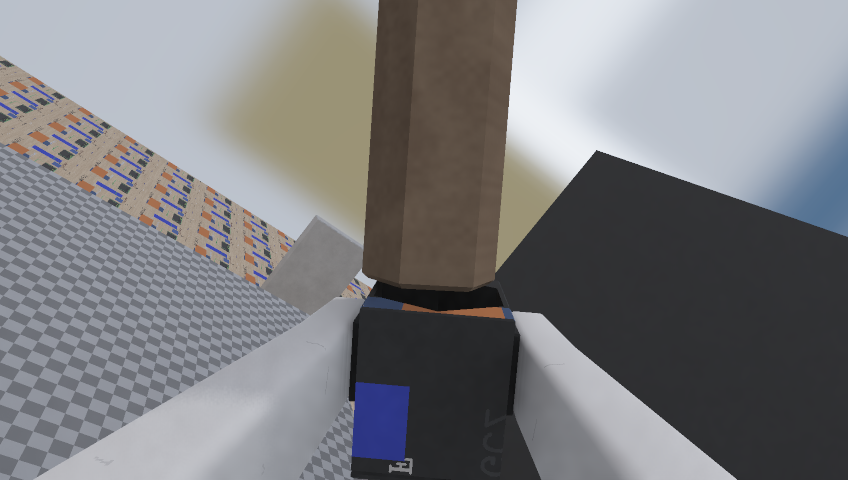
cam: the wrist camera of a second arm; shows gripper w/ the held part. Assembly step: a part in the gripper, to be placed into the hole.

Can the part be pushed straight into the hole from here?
Not yet. Tilt the part's rear end 4.3° nearer to the camera, pivoting on its leading end. Twist it 21.8° anticlockwise, as seen from its rear end. Move the part 3 mm to the right and 4 mm nearer to the camera. Then guide it straight in.
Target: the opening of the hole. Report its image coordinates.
(439, 291)
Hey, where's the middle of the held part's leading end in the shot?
(428, 280)
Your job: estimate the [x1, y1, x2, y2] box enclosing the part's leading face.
[371, 272, 486, 291]
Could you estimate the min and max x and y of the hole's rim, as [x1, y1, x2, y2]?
[374, 276, 502, 310]
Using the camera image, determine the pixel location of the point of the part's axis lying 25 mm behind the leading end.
(436, 173)
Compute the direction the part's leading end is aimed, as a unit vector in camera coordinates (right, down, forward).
[-0.07, 0.99, 0.08]
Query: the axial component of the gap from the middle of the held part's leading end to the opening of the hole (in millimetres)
2
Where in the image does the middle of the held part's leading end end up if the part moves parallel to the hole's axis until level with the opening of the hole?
(428, 287)
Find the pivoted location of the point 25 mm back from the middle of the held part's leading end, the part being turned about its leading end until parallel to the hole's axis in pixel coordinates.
(436, 173)
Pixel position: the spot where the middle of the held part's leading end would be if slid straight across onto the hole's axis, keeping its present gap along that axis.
(439, 285)
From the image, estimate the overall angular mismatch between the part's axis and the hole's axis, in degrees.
4.3
